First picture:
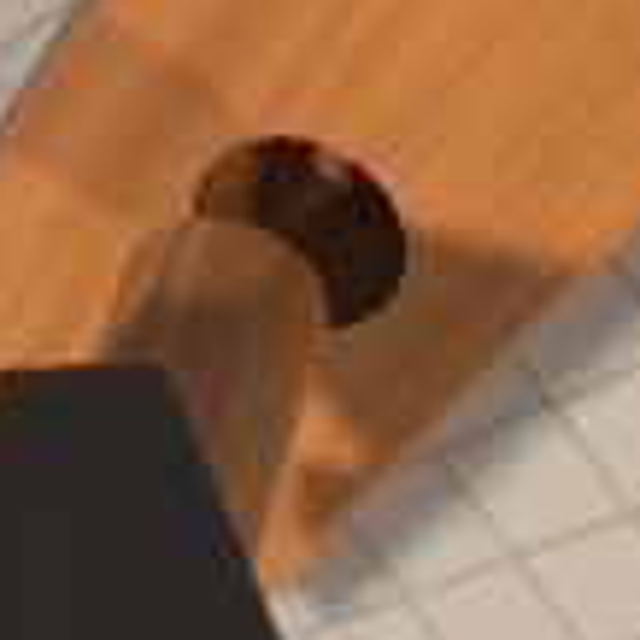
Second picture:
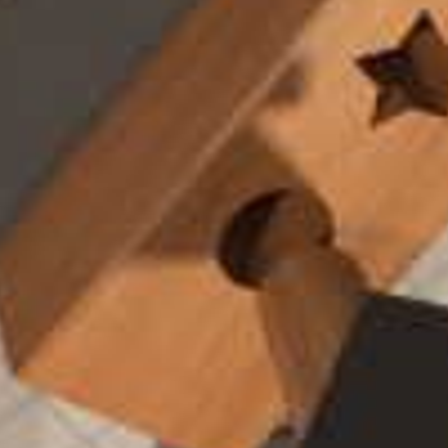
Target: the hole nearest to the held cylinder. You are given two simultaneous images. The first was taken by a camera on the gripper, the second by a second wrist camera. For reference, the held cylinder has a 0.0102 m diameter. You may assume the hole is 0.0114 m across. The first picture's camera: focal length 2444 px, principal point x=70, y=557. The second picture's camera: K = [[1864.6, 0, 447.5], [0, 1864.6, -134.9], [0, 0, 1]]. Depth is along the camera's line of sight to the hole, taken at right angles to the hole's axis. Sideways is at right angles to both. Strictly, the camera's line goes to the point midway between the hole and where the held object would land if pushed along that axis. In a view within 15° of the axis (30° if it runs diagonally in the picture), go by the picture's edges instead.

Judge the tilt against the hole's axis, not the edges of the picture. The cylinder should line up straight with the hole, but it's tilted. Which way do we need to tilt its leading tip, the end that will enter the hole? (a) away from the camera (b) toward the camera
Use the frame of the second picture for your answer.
b

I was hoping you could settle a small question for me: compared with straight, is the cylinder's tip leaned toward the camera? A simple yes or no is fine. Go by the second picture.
No

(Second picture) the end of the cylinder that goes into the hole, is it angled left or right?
right

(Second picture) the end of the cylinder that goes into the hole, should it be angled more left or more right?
left

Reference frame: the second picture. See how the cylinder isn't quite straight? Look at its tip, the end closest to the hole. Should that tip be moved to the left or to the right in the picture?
Left

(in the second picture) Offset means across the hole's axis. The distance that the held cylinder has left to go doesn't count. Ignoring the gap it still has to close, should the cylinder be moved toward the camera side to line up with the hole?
Yes

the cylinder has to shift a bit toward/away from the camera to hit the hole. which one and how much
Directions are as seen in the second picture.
toward, 1 mm

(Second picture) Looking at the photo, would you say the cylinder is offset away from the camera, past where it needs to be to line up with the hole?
Yes

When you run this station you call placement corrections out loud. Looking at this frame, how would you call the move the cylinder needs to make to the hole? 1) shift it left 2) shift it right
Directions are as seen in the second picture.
1

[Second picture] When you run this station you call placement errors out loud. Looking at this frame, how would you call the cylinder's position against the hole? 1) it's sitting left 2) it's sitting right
2
